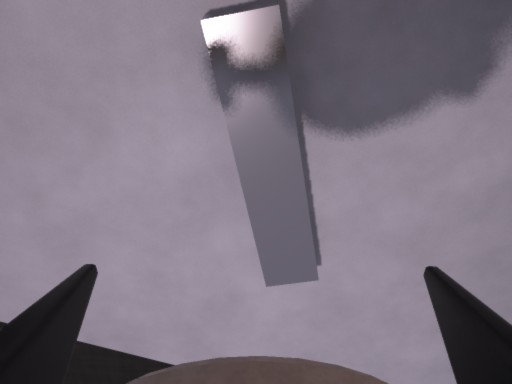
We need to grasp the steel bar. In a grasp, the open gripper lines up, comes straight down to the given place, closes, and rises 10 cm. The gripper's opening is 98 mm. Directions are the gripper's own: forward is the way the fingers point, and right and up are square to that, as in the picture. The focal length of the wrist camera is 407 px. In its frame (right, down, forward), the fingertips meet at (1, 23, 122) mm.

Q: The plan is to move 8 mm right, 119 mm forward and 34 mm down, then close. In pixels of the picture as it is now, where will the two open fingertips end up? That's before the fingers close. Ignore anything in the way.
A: (190, 169) and (357, 170)

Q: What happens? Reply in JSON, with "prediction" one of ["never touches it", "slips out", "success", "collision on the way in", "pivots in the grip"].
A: {"prediction": "success"}

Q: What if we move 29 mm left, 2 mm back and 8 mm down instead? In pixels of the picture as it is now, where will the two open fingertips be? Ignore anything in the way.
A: (7, 293) and (326, 295)
